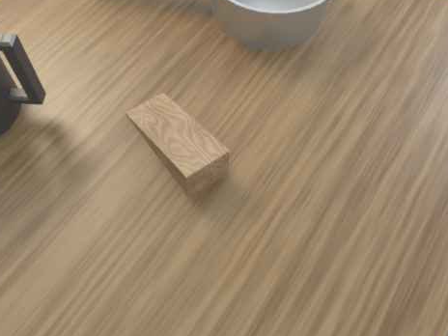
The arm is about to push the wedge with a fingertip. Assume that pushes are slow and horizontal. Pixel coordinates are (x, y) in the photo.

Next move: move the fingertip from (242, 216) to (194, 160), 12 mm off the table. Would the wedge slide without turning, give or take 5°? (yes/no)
yes
